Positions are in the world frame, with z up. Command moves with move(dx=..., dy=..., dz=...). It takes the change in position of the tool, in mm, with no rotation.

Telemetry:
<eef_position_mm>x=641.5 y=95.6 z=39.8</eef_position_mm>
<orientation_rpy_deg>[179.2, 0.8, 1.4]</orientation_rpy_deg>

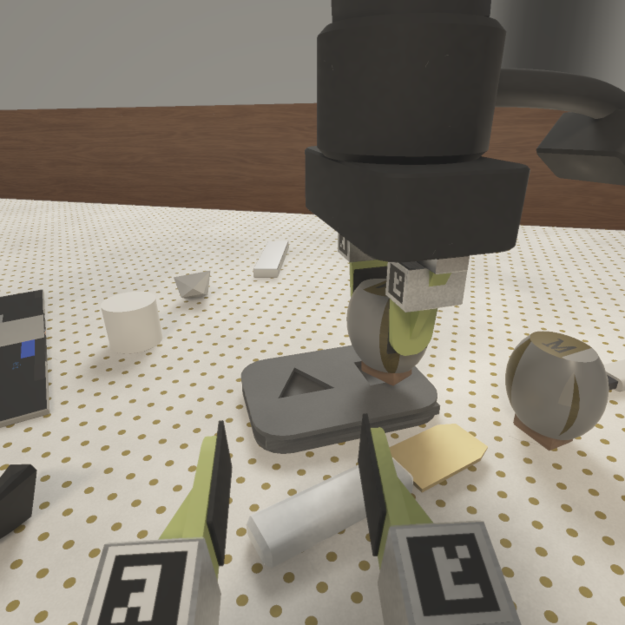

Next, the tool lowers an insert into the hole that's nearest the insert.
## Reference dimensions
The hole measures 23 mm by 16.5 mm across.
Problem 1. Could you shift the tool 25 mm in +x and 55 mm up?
move(dx=25.0, dy=0.0, dz=55.0)
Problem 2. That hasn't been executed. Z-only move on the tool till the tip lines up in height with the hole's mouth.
move(dx=0.0, dy=0.0, dz=-6.2)
